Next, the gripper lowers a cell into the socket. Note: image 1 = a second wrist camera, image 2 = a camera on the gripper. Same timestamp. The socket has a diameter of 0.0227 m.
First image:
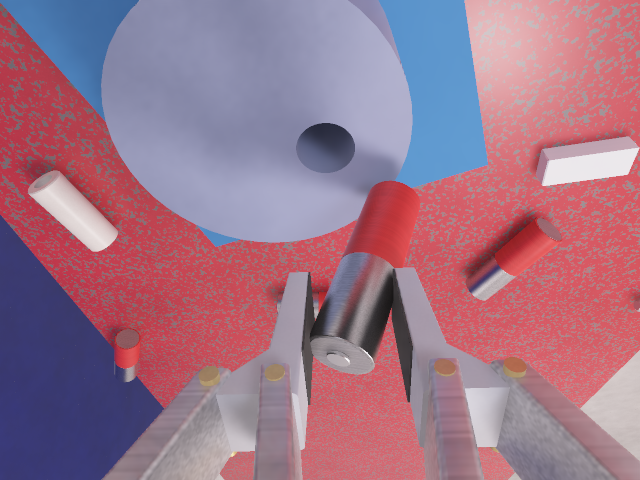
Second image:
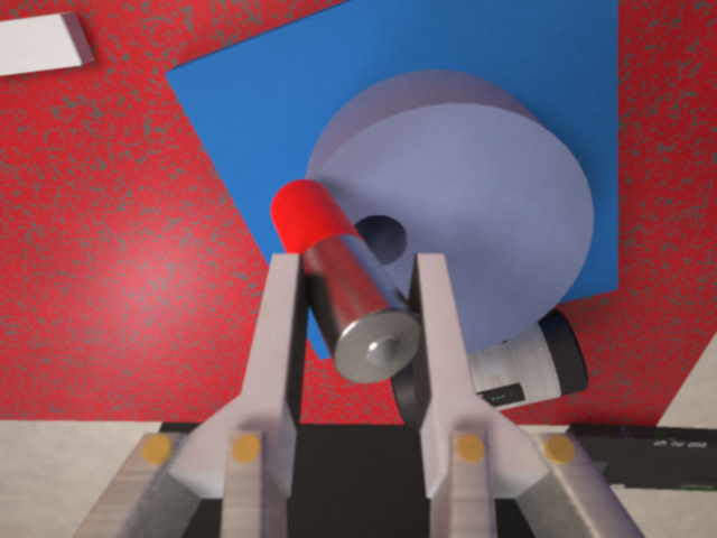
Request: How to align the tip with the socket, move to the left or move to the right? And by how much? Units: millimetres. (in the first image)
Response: left, 24.4 mm
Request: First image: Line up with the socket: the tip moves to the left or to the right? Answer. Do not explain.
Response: left
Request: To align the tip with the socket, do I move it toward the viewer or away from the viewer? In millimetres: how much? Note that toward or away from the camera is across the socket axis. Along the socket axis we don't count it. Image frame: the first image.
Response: toward, 21.3 mm
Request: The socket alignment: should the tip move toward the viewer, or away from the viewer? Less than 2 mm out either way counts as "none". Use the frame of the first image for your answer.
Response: toward
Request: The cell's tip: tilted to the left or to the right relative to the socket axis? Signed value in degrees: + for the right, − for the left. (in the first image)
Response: 20
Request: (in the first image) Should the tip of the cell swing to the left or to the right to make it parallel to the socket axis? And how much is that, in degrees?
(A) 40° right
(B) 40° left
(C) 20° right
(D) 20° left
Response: D
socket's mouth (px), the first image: (325, 149)
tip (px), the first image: (393, 201)
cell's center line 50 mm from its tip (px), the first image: (358, 301)
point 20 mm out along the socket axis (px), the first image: (325, 181)
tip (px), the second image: (301, 208)
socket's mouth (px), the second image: (377, 241)
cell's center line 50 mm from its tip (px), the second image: (350, 294)
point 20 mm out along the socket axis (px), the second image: (379, 272)
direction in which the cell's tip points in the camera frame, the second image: [-0.34, -0.53, 0.78]
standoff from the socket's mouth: 10.2 mm
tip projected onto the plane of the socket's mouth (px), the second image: (304, 194)
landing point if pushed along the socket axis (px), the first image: (391, 184)
